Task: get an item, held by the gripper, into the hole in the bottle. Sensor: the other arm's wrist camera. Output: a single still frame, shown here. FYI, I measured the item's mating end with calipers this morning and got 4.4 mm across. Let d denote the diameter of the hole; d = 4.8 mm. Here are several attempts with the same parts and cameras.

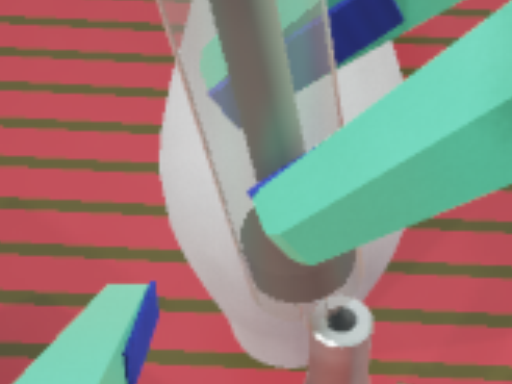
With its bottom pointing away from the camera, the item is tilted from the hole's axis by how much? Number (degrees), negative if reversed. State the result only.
3
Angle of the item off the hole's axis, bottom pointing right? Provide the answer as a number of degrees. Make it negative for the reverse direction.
8
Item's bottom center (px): (316, 322)
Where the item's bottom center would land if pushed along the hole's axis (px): (316, 324)

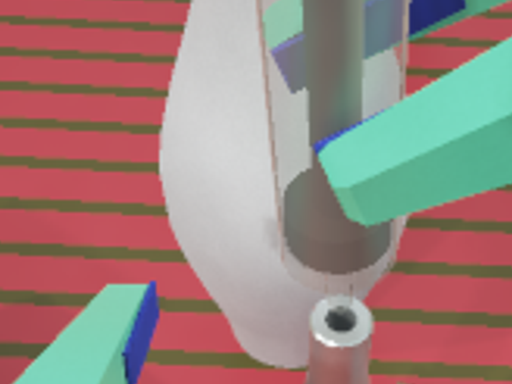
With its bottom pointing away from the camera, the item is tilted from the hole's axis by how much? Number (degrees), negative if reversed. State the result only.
0
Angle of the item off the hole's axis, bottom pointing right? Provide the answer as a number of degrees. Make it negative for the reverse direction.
3
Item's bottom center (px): (340, 303)
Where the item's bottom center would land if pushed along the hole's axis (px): (339, 311)

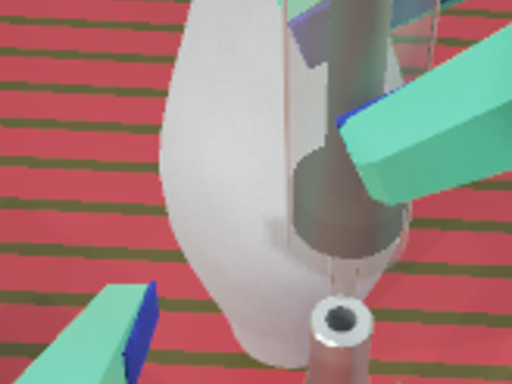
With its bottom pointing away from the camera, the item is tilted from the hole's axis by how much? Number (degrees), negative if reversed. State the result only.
0
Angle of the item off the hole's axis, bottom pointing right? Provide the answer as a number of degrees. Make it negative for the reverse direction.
0
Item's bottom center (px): (343, 290)
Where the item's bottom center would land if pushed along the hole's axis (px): (341, 319)

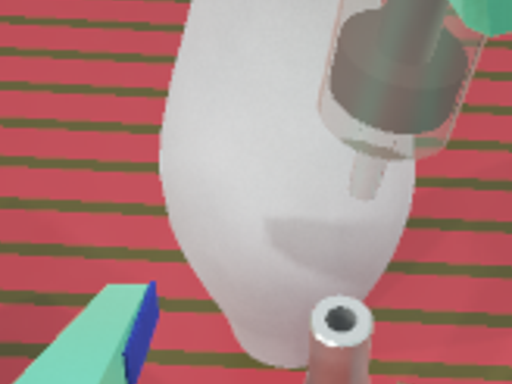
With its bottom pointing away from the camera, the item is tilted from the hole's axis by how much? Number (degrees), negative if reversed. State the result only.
-3
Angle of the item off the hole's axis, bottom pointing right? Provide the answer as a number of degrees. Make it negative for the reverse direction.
-9
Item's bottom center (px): (361, 190)
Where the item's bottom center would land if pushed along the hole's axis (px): (352, 316)

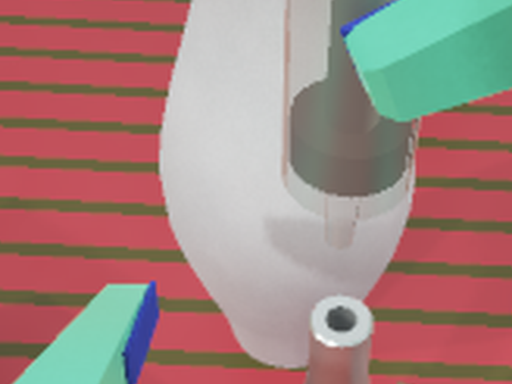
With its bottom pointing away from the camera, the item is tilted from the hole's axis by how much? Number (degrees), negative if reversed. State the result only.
-1
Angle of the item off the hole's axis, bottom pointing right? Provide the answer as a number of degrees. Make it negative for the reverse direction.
-2
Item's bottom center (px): (339, 239)
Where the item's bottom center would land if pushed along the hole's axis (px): (335, 313)

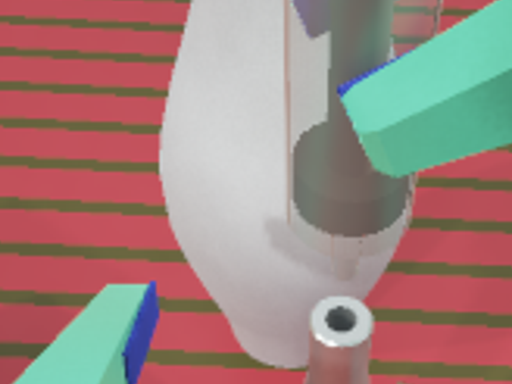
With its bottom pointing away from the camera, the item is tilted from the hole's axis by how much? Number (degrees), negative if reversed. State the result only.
0
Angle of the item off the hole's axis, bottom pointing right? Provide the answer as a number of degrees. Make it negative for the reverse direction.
0
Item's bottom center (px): (344, 271)
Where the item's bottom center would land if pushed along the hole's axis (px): (341, 319)
